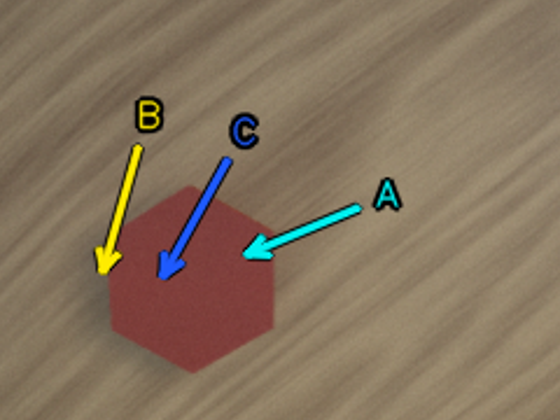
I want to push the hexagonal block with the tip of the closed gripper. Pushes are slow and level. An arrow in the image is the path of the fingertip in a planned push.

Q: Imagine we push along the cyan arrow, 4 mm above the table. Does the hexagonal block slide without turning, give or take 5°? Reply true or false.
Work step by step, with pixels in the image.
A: The push goes from [357, 208] to [248, 253].
In the image, it goes mostly left.
The center of mass is at [192, 279].
The push's line passes through the center of mass.
Pushing left, through the center of mass, slides it with almost no turn.
Answer: true
